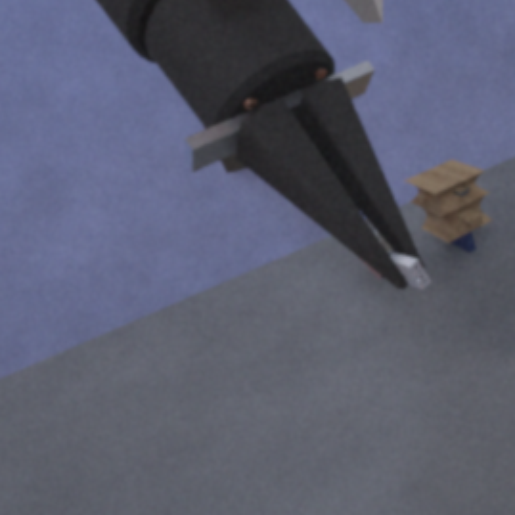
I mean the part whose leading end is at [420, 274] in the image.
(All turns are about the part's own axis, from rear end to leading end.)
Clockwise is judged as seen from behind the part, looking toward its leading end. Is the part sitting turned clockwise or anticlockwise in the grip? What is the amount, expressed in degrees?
clockwise, 11°

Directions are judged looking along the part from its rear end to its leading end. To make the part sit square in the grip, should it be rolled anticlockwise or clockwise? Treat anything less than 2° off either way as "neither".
anticlockwise

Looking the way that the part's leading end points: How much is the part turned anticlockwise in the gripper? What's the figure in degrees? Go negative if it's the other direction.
-11
